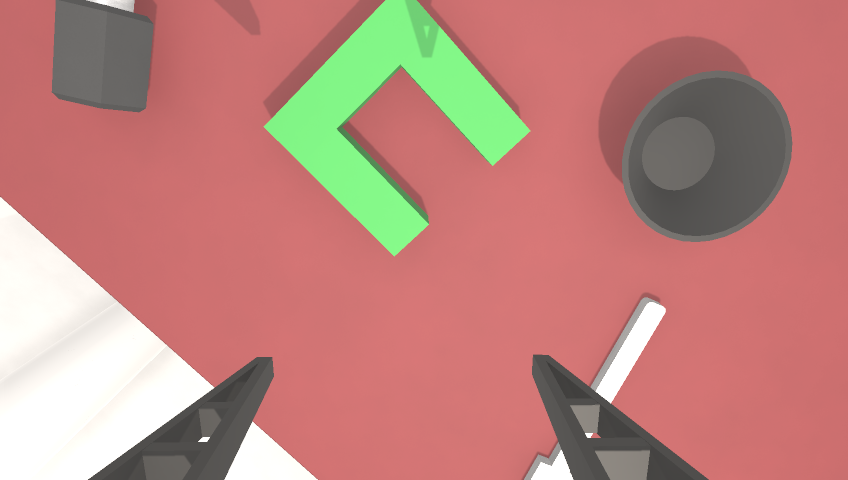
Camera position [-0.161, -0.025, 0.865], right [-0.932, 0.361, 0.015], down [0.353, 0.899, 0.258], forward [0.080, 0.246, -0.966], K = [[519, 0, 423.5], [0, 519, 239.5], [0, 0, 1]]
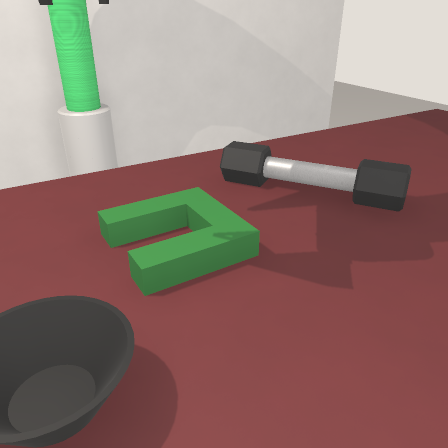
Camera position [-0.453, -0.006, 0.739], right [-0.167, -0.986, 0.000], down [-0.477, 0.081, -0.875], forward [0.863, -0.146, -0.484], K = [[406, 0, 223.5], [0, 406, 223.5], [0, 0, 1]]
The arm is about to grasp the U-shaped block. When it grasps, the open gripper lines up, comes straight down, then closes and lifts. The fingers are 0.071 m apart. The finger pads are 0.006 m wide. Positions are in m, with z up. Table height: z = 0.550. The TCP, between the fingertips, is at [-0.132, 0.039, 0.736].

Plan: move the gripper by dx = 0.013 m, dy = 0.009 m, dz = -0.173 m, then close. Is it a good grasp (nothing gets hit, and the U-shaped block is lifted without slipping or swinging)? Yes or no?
No

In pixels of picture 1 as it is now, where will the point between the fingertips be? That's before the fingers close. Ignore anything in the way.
[395, 243]

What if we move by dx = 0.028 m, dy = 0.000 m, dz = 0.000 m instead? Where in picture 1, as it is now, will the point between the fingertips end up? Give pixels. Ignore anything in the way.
[309, 399]

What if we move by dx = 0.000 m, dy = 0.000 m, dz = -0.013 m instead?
[404, 344]
